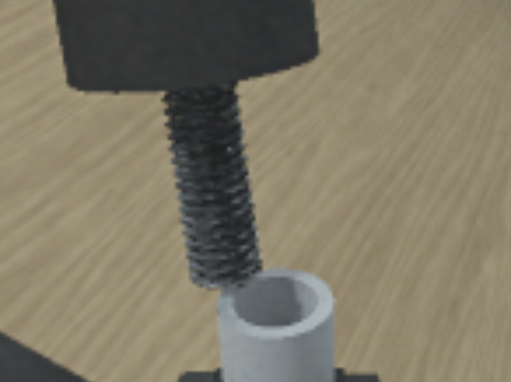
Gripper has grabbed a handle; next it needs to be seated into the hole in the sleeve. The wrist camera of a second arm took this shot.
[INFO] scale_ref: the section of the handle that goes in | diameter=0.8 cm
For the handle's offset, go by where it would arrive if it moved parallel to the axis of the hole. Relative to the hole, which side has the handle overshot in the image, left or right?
Left
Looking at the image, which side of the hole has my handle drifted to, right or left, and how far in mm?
Left, 5 mm
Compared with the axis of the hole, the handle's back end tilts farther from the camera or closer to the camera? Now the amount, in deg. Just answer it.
Farther, 13°
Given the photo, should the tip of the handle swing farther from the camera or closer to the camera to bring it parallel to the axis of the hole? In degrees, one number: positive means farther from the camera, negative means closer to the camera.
13
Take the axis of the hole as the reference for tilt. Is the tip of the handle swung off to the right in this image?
Yes.
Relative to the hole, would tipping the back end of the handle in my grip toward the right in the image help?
Yes
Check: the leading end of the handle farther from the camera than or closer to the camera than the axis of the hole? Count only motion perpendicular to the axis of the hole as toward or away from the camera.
Farther
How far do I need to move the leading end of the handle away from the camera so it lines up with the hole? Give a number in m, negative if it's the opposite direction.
-0.004
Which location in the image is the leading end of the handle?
(226, 274)
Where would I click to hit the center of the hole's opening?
(275, 301)
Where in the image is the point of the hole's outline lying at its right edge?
(318, 298)
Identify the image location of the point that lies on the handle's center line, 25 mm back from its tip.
(192, 40)
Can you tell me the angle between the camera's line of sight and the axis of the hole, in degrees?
54°
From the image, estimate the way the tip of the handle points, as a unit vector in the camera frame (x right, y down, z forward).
[0.10, 0.95, 0.30]
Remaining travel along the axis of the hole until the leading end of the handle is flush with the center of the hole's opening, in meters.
0.001 m
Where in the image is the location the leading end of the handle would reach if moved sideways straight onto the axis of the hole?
(275, 293)
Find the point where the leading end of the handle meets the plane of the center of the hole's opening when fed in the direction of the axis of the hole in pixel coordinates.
(227, 282)
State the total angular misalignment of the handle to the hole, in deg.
14°
